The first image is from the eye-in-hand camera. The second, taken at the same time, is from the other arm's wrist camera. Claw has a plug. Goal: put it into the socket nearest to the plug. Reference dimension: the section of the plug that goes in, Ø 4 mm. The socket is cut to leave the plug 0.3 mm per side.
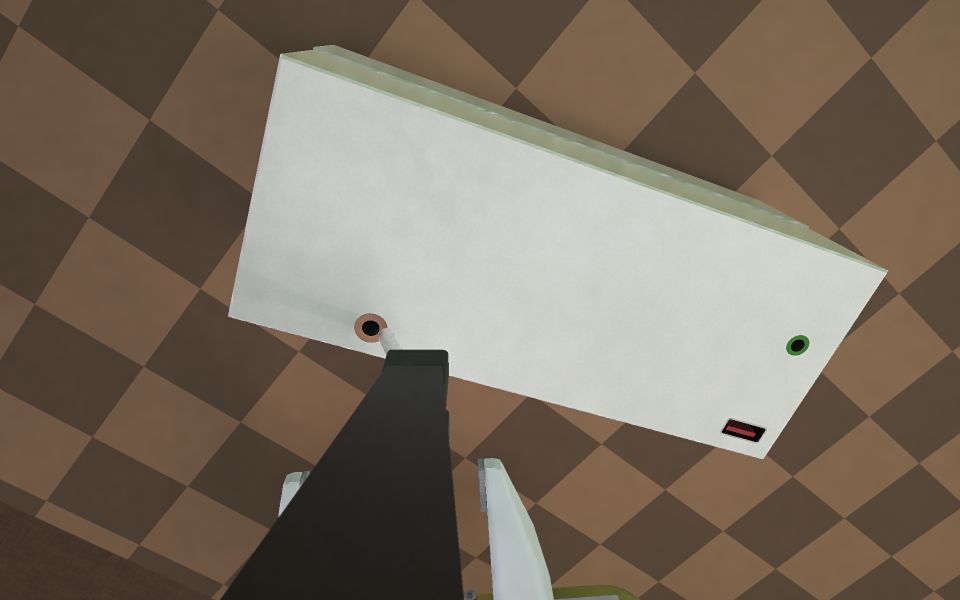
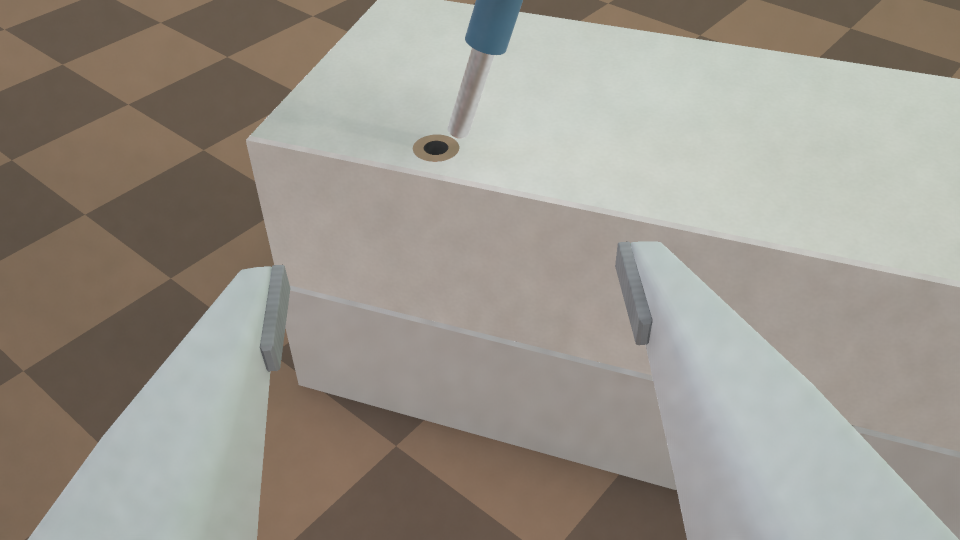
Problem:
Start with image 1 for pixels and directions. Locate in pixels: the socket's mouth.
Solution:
[370, 328]
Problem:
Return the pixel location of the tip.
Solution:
[385, 334]
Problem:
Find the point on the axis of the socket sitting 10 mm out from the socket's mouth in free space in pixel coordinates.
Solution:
[366, 346]
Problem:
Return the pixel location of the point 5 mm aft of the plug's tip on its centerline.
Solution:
[389, 342]
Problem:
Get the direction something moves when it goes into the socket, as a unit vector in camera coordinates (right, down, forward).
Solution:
[-0.06, -0.41, 0.91]
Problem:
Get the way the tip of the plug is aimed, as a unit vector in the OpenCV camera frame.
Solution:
[-0.34, -0.34, 0.87]
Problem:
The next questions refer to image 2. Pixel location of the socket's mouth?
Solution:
[436, 148]
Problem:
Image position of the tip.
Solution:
[457, 134]
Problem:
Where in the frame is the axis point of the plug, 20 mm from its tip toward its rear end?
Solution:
[489, 33]
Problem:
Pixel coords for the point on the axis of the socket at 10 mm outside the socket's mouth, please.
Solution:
[433, 100]
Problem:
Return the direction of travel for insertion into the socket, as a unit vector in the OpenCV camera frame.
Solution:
[0.00, 0.73, 0.68]
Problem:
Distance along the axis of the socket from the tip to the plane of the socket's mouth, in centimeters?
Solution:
0.32 cm
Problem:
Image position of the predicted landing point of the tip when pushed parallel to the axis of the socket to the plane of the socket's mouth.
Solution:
[457, 148]
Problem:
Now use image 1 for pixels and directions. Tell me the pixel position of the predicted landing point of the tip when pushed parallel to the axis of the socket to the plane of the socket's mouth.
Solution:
[386, 328]
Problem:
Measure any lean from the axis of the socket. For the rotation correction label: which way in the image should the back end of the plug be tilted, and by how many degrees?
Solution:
Left, 15°
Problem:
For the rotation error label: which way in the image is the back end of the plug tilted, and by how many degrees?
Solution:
Right, 15°
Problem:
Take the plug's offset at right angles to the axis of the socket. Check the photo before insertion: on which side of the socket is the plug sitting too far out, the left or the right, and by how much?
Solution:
The right, 3.9 mm
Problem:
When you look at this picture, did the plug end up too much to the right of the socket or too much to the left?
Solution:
right
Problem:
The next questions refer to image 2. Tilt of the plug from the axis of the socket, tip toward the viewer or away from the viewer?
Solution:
toward
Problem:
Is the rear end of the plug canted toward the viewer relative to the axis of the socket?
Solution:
no
